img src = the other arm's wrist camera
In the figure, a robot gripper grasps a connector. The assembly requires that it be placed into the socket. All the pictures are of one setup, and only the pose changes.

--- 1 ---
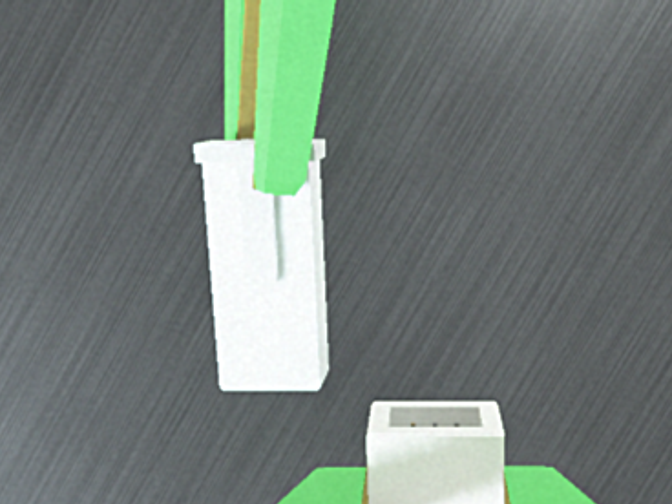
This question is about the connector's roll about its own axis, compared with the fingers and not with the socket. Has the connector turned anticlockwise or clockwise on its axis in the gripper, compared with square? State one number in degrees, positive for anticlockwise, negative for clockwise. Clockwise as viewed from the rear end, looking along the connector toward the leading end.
-21
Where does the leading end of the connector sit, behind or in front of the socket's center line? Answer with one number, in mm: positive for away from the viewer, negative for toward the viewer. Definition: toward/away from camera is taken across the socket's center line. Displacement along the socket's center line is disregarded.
-7.7
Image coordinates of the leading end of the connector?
[276, 380]

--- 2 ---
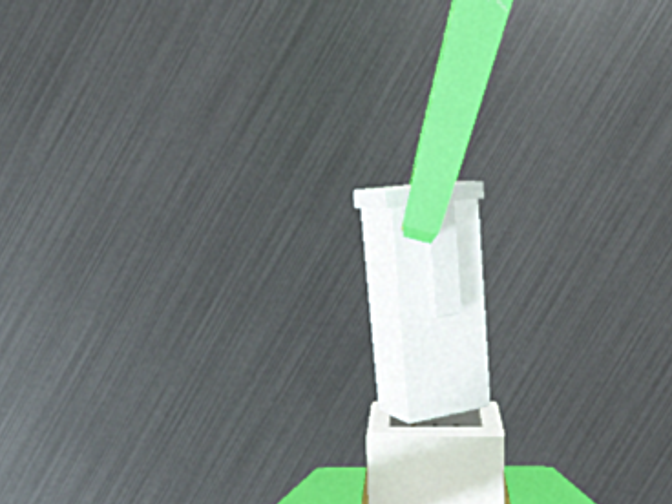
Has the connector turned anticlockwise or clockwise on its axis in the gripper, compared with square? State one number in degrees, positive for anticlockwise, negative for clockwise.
+28
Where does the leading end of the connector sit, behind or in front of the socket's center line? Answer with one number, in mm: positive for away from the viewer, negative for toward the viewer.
-3.1
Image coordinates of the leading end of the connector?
[434, 408]

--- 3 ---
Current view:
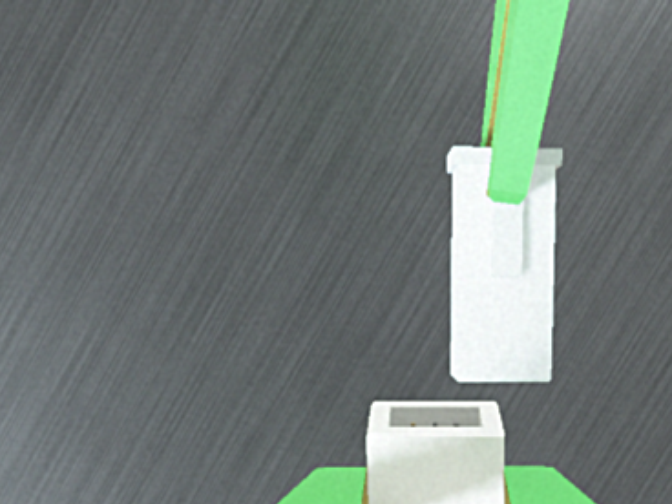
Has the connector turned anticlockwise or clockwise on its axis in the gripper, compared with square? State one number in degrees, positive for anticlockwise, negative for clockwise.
+3
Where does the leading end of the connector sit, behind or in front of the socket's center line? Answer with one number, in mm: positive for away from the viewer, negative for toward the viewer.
-2.9
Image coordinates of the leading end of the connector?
[499, 378]

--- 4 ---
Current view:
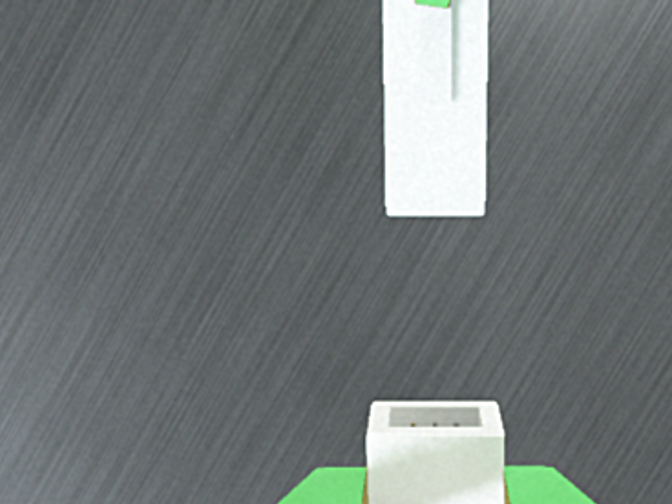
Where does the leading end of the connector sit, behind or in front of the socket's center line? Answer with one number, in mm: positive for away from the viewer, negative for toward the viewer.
0.0
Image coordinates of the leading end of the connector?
[435, 211]

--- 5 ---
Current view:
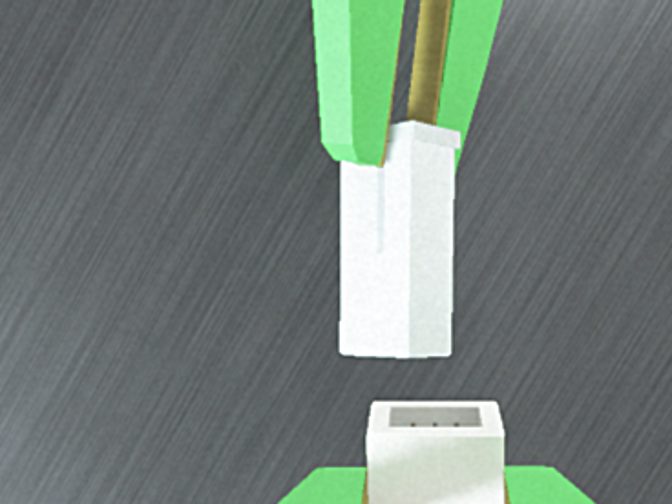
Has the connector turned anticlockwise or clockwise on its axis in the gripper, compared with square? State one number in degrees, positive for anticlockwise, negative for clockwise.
-12
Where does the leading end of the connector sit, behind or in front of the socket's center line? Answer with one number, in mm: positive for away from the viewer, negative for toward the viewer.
-0.3
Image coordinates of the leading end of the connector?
[395, 355]

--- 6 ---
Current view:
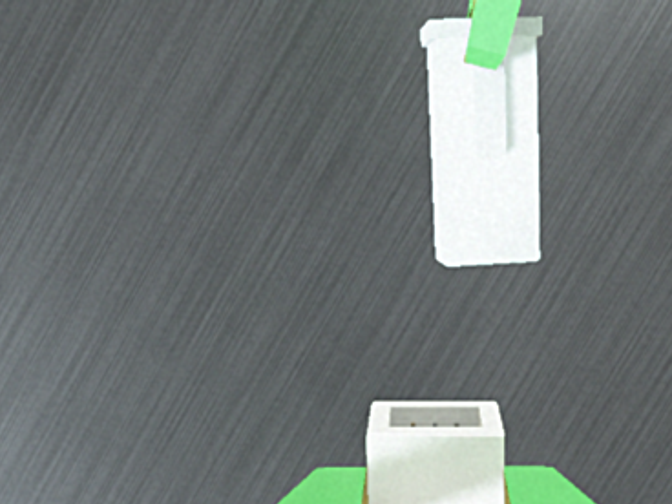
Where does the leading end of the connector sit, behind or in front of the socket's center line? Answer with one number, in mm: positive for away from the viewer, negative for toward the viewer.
+0.6
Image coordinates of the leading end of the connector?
[486, 260]

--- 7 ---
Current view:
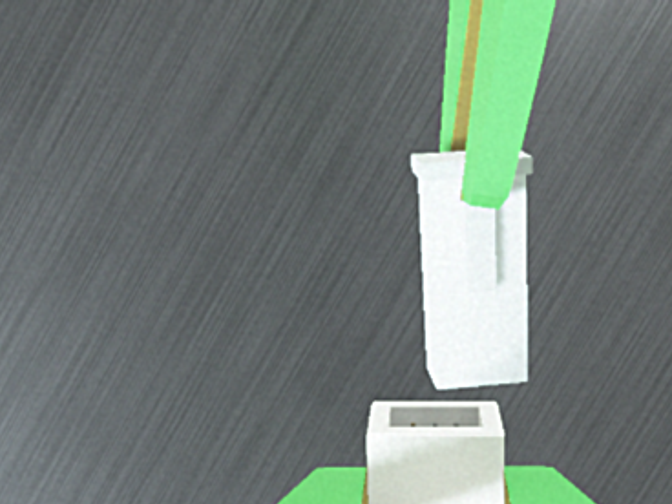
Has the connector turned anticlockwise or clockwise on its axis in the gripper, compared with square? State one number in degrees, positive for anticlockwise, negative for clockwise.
0
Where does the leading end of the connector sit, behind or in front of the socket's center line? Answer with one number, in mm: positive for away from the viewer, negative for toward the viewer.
+0.4
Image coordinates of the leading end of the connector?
[476, 375]

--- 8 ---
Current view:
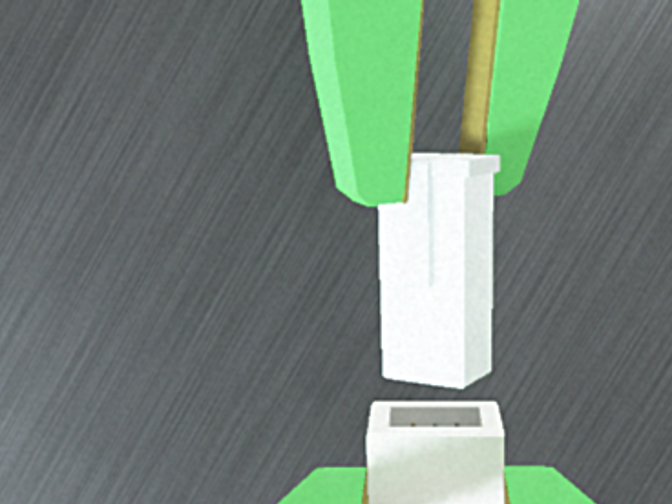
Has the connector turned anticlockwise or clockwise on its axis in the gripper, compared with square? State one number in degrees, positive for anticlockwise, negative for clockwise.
+22
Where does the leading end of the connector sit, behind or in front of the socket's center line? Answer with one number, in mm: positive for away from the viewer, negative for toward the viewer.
+1.8
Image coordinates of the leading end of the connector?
[437, 375]
